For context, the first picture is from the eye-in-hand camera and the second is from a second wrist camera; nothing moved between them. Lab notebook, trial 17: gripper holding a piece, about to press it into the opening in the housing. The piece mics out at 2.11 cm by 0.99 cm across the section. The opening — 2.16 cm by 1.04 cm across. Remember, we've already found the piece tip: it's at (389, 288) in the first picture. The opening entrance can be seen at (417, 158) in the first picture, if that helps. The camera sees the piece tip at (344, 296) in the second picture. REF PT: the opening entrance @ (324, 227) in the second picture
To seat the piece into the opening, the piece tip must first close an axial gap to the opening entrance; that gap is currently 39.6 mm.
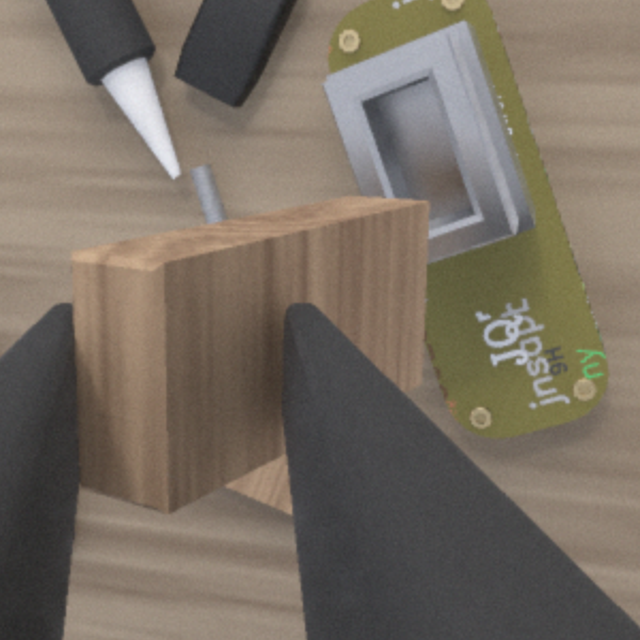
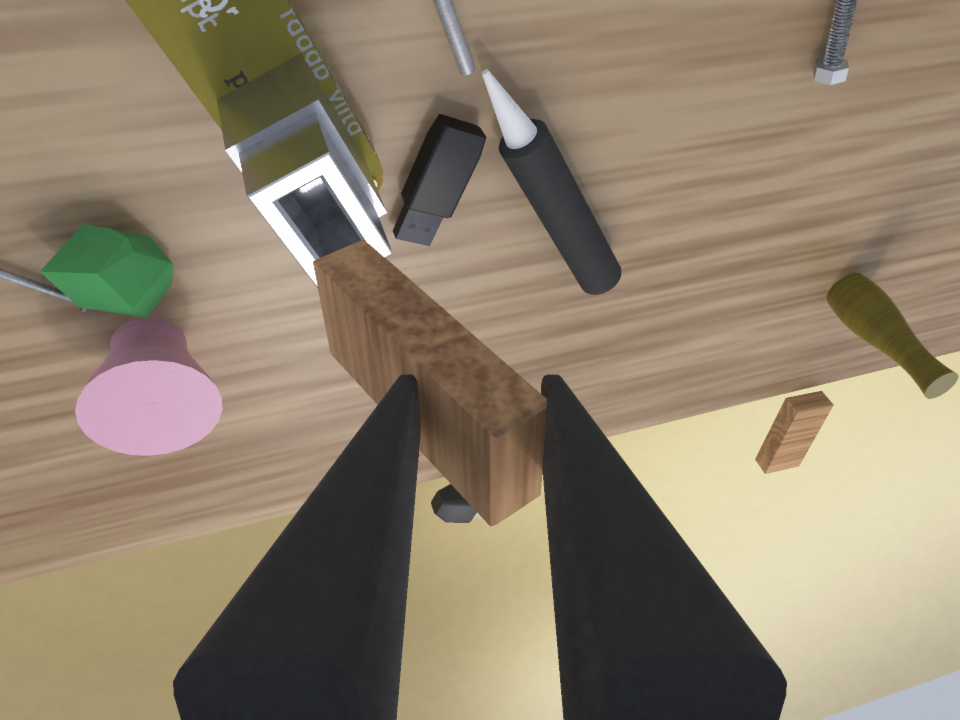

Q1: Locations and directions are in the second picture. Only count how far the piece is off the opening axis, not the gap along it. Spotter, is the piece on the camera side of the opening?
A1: Yes
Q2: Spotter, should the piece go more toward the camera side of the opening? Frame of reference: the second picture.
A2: No
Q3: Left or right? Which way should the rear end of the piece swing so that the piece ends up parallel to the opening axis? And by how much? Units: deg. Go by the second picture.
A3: left, 20°
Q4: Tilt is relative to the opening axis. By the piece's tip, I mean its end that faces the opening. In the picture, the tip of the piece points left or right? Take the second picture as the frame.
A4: left
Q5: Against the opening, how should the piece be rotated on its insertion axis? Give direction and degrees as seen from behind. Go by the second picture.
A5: Anticlockwise 21°
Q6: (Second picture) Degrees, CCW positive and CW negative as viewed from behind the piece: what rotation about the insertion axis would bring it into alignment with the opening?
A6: 21°
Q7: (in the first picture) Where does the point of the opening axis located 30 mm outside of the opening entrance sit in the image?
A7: (391, 174)
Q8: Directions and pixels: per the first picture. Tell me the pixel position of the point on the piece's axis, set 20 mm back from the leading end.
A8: (298, 320)
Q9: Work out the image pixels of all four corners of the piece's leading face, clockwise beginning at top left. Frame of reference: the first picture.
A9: (358, 200), (426, 205), (419, 376), (354, 365)
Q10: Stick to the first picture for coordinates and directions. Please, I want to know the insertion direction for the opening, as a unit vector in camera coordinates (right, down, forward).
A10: [0.29, -0.22, 0.93]
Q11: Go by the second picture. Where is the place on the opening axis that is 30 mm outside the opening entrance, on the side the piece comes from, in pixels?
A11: (350, 313)
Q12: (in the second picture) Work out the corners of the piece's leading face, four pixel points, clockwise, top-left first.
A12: (314, 261), (359, 241), (371, 328), (331, 348)
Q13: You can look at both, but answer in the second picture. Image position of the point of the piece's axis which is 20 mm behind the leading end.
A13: (408, 358)
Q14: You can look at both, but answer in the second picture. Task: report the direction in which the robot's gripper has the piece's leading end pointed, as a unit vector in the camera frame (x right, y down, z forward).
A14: [-0.61, -0.55, 0.57]
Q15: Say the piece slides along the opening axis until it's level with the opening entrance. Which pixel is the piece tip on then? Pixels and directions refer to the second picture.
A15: (309, 180)
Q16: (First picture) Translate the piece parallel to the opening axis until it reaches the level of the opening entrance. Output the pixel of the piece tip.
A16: (423, 242)
